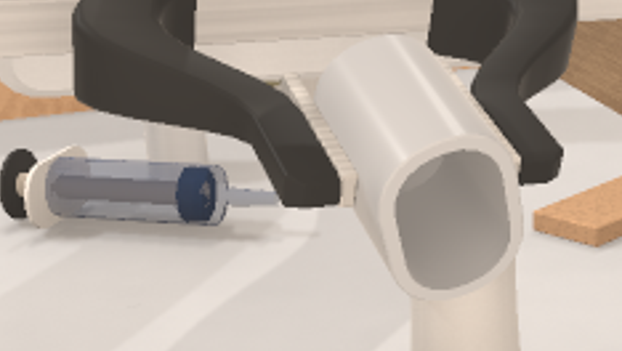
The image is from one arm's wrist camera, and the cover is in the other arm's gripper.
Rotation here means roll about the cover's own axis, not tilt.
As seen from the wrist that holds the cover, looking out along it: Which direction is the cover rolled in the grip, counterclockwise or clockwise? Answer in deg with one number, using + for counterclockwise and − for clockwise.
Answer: -18

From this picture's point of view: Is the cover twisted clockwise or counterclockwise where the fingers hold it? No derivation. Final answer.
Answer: Counterclockwise

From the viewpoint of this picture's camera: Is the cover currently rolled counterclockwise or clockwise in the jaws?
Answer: Counterclockwise

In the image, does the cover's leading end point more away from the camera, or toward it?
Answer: Toward
